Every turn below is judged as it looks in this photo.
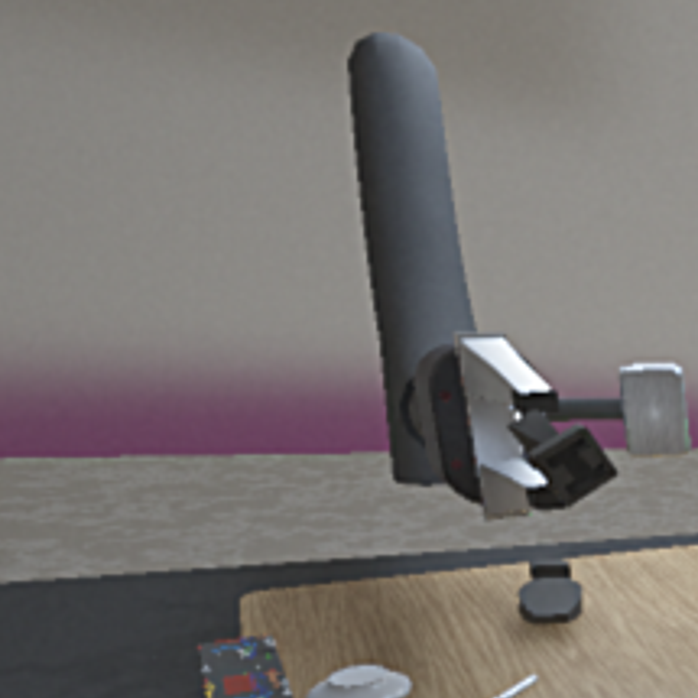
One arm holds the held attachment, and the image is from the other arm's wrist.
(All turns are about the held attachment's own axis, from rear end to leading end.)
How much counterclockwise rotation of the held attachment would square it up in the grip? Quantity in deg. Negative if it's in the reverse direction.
-27
